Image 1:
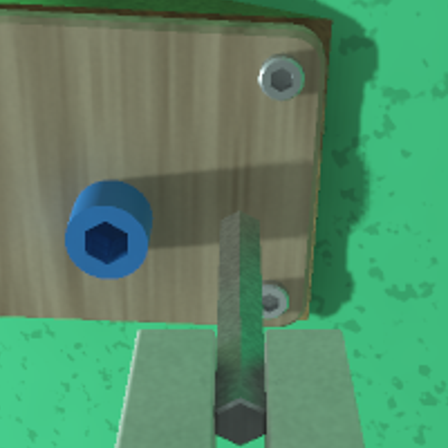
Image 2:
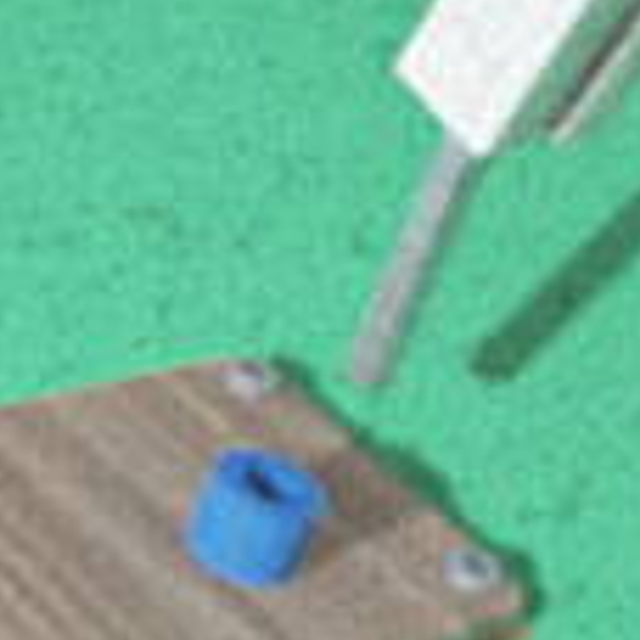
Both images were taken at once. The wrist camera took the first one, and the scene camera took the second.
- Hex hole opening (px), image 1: [106, 243]
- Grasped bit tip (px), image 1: [239, 229]
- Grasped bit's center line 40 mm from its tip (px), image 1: [240, 416]
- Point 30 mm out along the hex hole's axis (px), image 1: [72, 375]
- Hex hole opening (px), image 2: [271, 483]
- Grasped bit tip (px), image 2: [369, 378]
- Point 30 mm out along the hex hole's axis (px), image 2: [393, 209]
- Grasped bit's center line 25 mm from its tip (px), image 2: [465, 155]
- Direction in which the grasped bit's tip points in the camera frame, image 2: [-0.35, 0.87, 0.36]
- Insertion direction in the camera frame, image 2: [-0.36, 0.85, 0.39]
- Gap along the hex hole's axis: 4.9 mm
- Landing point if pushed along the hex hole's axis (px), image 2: [350, 419]
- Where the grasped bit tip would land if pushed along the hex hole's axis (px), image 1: [240, 212]

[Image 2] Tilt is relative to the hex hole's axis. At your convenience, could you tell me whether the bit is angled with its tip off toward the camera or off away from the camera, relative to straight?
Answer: Toward

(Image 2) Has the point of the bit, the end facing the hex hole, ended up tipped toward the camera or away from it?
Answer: Toward the camera

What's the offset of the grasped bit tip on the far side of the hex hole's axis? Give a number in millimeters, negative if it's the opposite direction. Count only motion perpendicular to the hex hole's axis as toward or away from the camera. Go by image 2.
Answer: 17.4

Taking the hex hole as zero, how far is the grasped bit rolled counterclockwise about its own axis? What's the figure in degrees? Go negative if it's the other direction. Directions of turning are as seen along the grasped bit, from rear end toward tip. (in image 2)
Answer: 2

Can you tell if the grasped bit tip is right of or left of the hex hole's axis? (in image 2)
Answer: Right

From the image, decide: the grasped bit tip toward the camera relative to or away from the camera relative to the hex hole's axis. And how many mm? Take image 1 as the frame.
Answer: Toward, 7.5 mm
